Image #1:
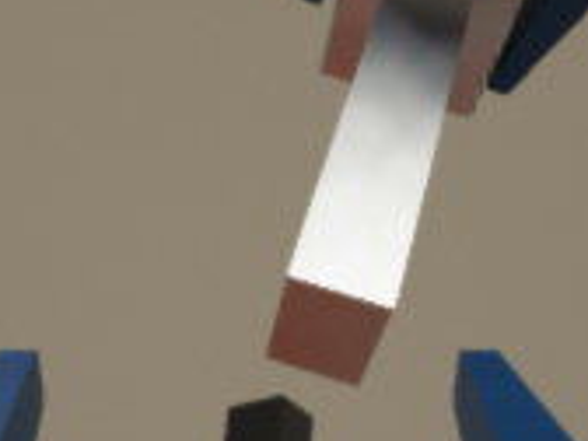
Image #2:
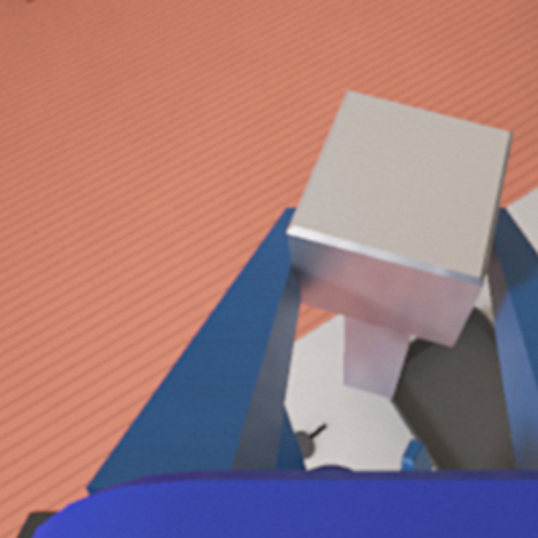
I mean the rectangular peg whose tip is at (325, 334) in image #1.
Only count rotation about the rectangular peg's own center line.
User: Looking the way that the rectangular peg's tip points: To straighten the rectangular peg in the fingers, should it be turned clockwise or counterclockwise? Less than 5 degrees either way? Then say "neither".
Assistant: Counterclockwise
